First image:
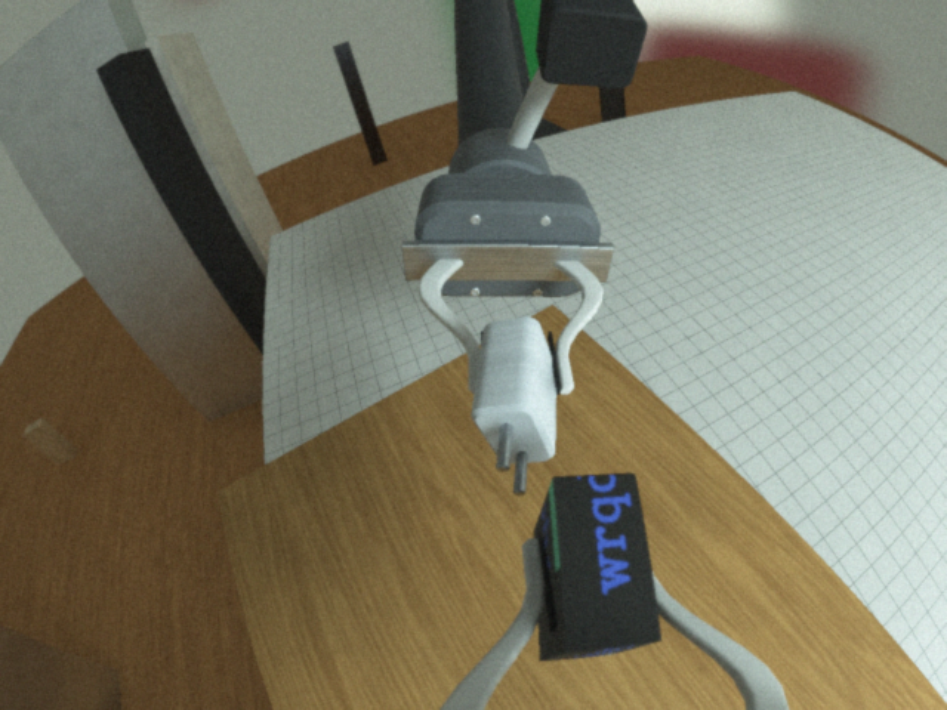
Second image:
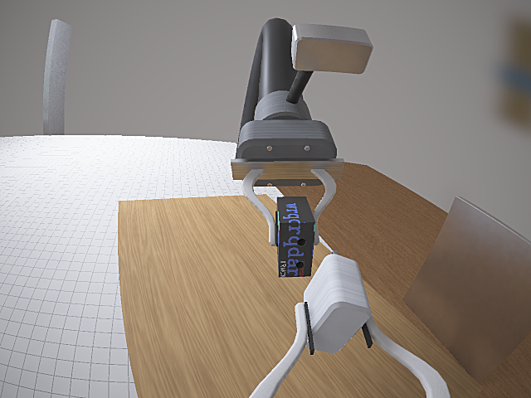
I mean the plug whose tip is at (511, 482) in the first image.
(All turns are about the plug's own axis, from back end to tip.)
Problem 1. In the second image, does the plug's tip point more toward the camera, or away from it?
Away
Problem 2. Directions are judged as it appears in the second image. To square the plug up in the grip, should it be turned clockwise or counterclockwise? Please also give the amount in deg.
20.6° counterclockwise
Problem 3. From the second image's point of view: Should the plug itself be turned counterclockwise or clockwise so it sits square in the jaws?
Counterclockwise
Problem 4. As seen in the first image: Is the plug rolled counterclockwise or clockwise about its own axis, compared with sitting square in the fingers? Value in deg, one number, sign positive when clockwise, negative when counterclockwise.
-20.6
